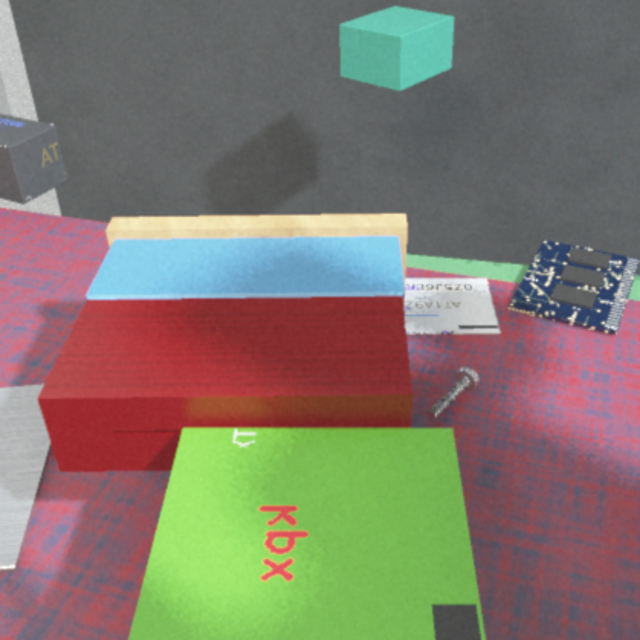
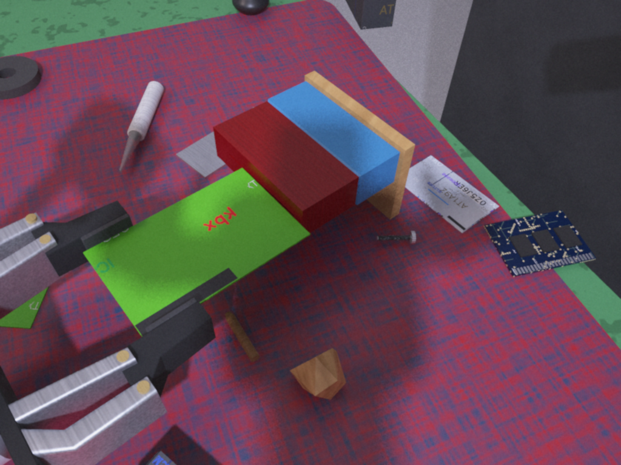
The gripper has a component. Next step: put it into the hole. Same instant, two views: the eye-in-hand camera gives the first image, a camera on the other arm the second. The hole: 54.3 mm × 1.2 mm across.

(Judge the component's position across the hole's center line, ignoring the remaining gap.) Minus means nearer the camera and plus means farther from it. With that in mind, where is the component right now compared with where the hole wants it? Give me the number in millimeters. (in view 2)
-11 mm
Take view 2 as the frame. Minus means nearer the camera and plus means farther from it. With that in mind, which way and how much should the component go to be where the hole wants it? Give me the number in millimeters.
+11 mm
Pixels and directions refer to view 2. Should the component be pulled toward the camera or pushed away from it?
pushed
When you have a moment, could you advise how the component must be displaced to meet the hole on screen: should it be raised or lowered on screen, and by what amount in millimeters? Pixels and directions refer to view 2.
Raised, 10 mm
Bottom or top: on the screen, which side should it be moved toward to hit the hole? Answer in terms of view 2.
top
